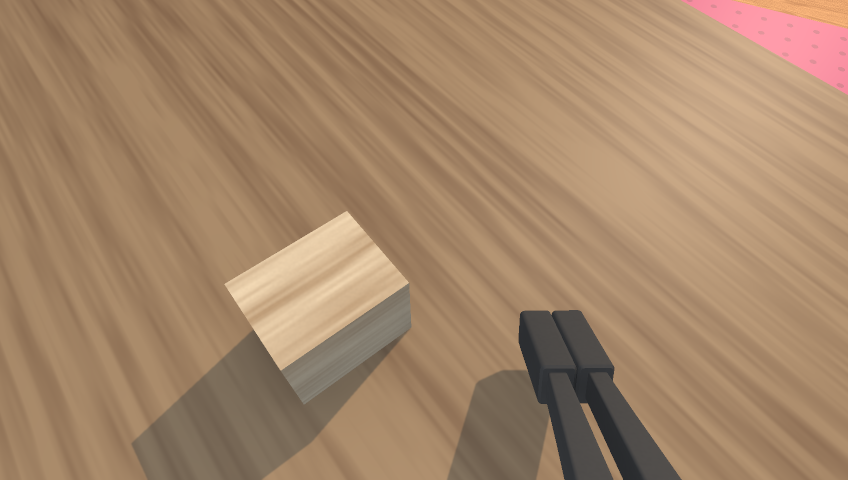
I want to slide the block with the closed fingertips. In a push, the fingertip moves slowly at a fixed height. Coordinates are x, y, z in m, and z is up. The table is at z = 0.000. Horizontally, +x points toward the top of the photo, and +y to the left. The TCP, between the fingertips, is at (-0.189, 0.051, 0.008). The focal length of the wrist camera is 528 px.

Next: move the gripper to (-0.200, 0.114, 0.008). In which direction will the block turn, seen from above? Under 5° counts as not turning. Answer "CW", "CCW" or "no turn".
CW
